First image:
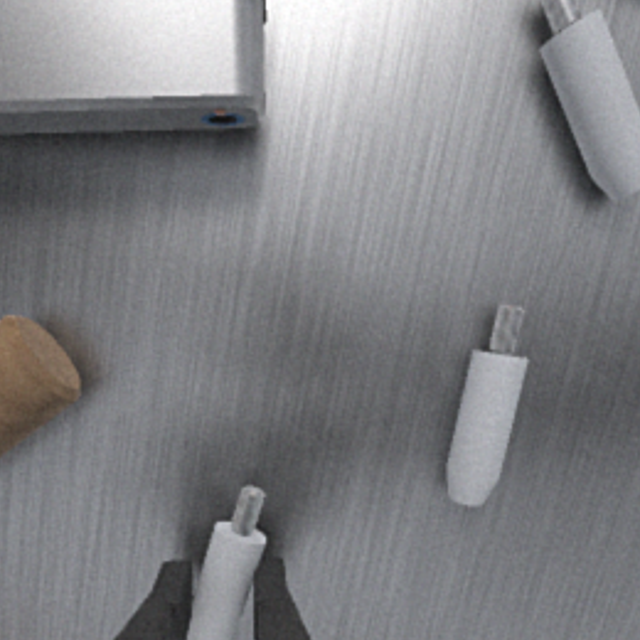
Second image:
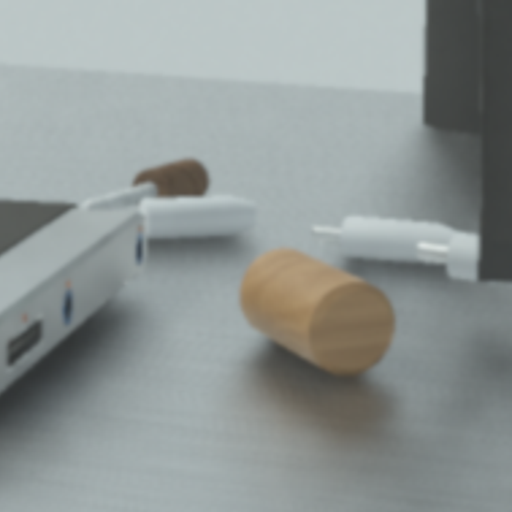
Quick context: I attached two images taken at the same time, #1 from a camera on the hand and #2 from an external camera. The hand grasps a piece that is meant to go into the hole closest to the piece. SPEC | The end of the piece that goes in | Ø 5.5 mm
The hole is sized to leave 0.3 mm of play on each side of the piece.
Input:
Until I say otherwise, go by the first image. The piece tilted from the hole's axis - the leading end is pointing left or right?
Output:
right

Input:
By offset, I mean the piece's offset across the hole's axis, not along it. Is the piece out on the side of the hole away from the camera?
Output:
No
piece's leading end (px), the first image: (254, 489)
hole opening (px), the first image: (222, 119)
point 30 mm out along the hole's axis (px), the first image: (227, 271)
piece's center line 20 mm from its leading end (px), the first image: (230, 567)
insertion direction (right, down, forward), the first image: [-0.02, -0.97, -0.23]
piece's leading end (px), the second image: (419, 249)
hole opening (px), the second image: (139, 249)
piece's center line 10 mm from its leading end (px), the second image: (452, 254)
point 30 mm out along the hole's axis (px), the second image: (245, 254)
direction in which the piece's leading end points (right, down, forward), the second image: [-0.91, -0.13, 0.39]
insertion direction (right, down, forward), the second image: [-0.99, -0.05, 0.10]
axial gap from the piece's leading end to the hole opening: 78.0 mm
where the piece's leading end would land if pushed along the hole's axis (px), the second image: (143, 235)
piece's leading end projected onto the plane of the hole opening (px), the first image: (244, 114)

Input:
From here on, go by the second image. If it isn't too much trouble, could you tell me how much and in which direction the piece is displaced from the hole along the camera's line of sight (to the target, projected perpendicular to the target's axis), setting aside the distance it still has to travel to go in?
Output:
3.9 mm away from the camera

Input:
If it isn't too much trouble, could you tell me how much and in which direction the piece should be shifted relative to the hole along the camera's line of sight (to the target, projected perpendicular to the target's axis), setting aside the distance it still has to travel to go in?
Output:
3.9 mm toward the camera
